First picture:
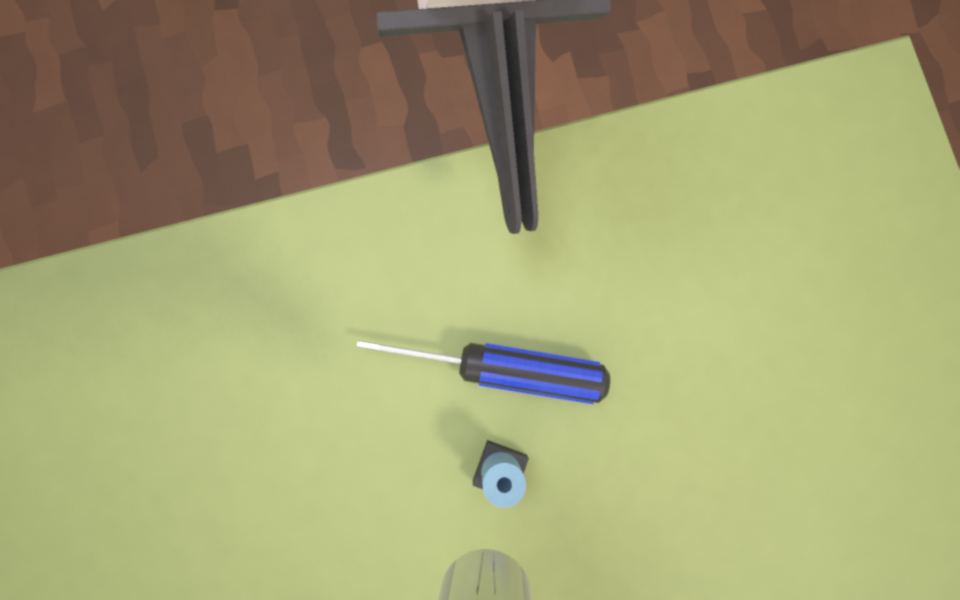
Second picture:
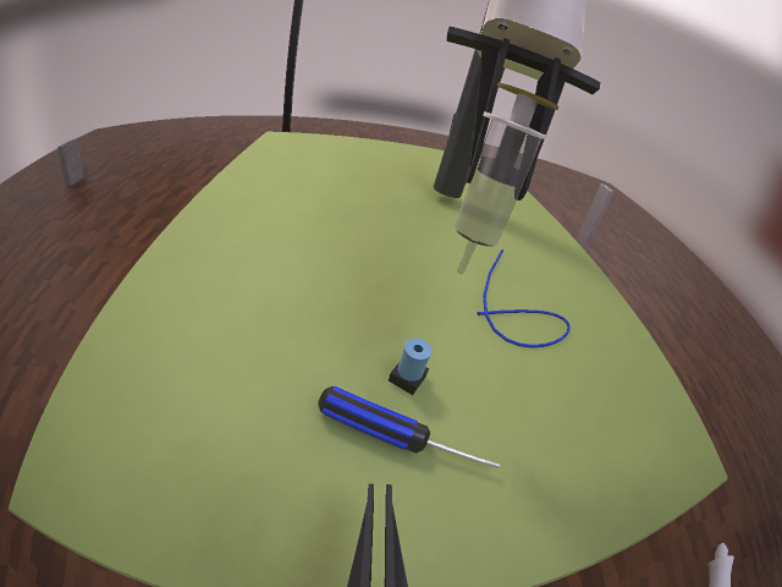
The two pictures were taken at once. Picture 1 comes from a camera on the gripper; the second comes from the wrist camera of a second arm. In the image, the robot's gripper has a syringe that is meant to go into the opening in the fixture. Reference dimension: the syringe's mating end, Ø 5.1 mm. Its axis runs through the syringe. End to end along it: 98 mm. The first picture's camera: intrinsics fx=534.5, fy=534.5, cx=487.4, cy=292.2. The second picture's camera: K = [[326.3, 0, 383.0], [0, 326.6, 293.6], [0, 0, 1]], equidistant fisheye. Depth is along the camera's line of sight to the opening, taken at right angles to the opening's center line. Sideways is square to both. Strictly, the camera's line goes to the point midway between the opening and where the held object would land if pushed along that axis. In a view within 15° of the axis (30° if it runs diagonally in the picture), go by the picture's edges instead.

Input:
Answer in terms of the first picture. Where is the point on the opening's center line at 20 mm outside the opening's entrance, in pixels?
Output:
[507, 498]

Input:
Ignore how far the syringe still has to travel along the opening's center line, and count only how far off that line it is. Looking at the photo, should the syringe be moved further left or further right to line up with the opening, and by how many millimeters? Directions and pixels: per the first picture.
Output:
Further right, 9.0 mm

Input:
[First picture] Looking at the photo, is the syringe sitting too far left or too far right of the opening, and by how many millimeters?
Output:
Too far left, 9.0 mm

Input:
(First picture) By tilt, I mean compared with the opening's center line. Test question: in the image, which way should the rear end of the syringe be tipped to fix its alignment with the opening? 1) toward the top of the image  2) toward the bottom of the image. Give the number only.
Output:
1

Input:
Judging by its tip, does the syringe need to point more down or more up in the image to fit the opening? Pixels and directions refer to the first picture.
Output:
down

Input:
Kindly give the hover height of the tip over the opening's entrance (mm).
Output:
59.7 mm

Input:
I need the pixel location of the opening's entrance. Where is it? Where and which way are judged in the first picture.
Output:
[504, 485]

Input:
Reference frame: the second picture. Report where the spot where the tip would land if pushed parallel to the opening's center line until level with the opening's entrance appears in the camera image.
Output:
[432, 344]

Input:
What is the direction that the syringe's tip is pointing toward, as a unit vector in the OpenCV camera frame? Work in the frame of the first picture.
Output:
[0.03, 0.07, 1.00]

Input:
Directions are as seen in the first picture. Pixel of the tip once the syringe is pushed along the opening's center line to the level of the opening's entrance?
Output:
[482, 501]

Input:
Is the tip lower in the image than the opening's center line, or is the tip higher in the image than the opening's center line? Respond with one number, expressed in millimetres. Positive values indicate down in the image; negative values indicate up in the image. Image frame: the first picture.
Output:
6.4

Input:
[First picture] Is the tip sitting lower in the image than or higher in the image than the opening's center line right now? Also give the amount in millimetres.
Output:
Lower, 6.4 mm

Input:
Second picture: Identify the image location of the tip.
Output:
[460, 272]

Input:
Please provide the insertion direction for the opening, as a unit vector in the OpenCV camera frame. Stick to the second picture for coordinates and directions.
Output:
[-0.15, 0.76, 0.63]

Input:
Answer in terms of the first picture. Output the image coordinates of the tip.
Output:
[488, 556]

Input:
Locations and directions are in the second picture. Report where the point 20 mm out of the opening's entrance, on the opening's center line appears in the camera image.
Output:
[425, 327]

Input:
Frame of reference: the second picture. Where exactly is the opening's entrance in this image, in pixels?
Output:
[418, 348]

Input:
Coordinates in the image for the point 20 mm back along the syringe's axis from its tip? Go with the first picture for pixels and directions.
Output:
[486, 588]

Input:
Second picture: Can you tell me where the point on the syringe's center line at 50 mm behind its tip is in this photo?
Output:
[494, 188]

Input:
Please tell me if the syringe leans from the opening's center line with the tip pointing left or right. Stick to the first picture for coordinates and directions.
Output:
Right

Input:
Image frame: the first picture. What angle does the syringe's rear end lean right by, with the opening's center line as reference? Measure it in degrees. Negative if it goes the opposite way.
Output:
-4
